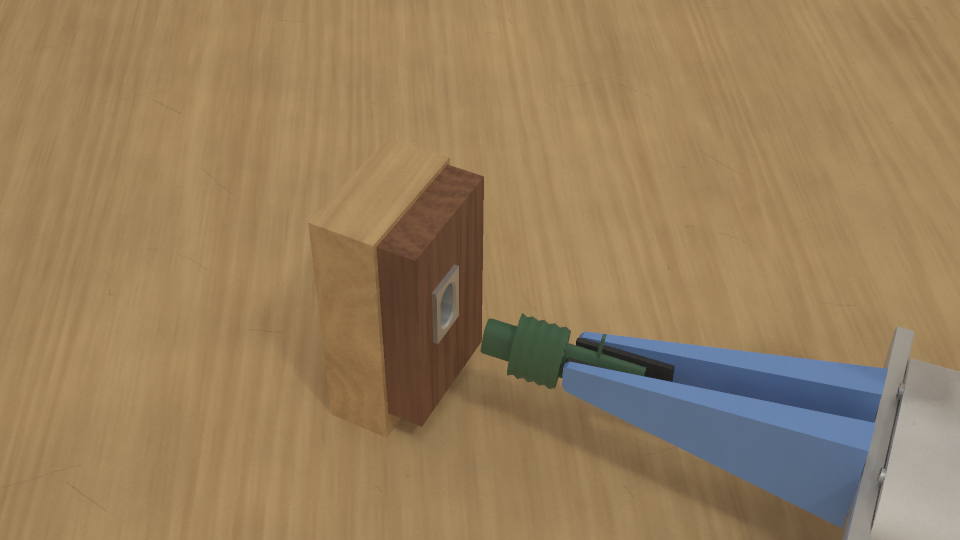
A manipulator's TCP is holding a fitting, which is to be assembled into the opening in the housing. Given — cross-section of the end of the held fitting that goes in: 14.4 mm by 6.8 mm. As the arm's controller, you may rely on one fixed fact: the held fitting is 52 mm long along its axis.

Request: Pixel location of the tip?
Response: (484, 335)
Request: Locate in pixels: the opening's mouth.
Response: (448, 305)
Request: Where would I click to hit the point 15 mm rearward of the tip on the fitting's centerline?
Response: (529, 349)
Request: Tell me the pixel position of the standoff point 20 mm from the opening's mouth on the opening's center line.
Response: (504, 326)
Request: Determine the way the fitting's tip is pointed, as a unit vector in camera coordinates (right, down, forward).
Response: [-0.95, -0.30, 0.13]
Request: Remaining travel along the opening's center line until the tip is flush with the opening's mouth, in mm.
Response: 12.7 mm
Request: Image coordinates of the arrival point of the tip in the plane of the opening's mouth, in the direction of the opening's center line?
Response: (450, 322)
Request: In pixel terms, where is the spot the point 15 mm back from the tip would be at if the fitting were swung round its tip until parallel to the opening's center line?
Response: (526, 351)
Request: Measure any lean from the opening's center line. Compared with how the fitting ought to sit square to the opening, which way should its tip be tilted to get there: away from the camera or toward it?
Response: Away from the camera
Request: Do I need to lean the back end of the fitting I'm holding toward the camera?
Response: Yes.
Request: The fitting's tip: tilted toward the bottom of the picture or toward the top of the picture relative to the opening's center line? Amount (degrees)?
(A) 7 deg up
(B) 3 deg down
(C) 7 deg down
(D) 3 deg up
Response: B
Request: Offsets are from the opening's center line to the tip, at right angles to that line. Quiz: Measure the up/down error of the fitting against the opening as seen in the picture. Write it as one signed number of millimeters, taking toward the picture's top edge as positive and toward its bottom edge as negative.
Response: -4.8 mm
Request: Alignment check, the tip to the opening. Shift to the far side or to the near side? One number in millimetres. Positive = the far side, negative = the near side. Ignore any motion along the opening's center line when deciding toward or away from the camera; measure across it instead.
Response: -7.2
